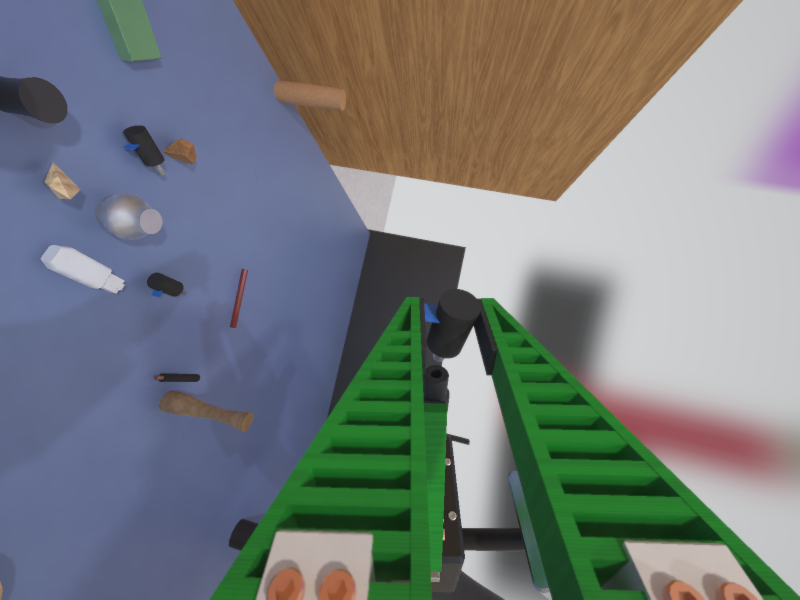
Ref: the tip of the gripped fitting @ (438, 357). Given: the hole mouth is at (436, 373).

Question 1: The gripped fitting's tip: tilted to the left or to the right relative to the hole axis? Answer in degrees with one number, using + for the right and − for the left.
-9.8

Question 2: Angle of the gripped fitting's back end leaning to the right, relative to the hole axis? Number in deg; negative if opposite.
9.8

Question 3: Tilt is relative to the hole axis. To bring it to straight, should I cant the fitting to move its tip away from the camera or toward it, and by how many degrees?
Tip toward the camera, 11.5°

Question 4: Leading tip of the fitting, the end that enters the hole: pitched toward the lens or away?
Away

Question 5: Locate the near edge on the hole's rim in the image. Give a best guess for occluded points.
(435, 378)

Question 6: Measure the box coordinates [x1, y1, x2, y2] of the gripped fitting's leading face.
[432, 352, 444, 362]

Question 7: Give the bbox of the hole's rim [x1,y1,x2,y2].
[430, 369, 442, 378]

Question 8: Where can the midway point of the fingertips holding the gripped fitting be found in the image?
(448, 309)

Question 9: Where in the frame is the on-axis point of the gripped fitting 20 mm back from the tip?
(449, 330)

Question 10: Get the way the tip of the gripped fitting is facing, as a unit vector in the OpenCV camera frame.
[-0.13, 0.67, 0.73]

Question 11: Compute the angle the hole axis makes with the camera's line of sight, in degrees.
42.7

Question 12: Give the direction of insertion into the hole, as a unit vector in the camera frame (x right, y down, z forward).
[0.01, 0.82, 0.57]

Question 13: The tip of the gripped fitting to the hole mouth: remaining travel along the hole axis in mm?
12.6 mm

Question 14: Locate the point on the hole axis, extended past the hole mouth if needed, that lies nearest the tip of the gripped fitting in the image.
(437, 354)

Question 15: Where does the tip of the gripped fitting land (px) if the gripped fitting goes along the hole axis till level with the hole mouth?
(436, 376)
